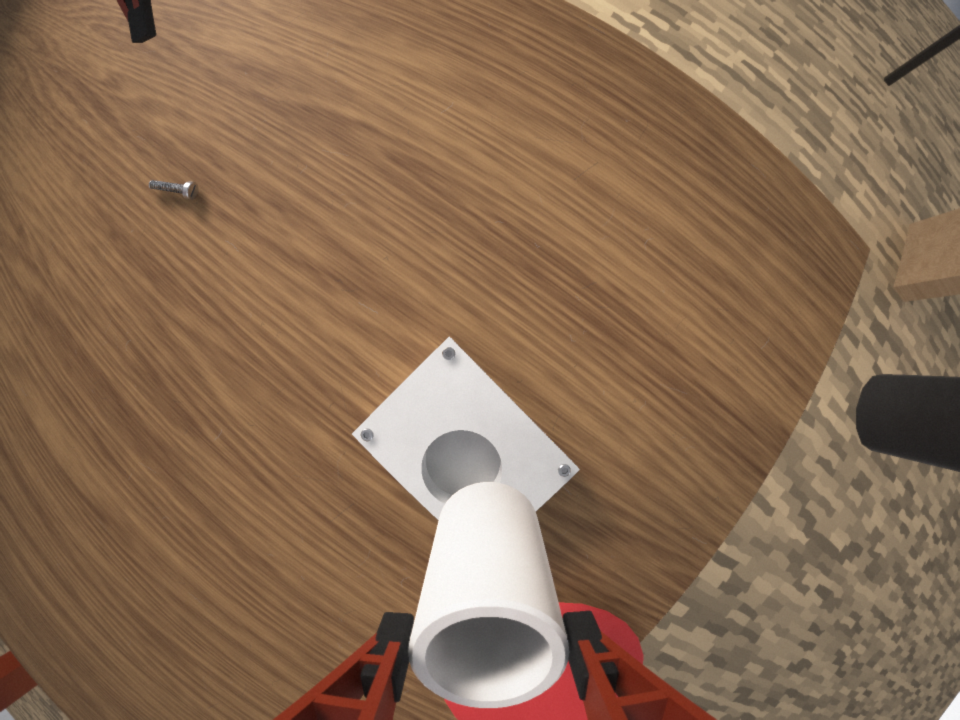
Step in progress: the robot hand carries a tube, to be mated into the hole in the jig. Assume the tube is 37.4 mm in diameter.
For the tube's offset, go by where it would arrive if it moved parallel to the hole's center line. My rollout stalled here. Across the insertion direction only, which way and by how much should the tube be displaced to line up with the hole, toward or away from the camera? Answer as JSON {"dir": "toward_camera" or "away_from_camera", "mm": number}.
{"dir": "toward_camera", "mm": 11}

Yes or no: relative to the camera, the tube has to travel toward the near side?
Yes

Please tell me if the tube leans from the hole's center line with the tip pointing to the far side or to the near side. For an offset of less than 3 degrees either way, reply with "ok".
near side

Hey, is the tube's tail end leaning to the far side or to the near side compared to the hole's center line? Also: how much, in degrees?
far side, 4.9 degrees

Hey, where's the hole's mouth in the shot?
[461, 469]

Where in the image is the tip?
[488, 527]

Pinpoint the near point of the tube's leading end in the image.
[491, 482]

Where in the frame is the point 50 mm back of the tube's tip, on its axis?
[488, 606]

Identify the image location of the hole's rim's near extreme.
[463, 430]

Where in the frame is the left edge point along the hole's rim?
[421, 467]

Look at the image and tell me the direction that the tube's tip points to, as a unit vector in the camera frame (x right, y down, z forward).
[0.02, -0.09, 1.00]

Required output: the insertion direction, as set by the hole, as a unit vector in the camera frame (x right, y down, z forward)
[0.00, 0.00, 1.00]

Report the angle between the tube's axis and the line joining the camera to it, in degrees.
26.8 degrees

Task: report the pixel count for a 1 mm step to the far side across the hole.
2.1

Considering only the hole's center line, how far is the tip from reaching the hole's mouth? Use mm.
Unclear from nearly end-on: about 35 to 57 mm. A look from the side would settle it.

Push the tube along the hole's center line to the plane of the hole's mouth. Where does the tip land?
[486, 493]

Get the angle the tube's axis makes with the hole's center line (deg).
5.0 degrees
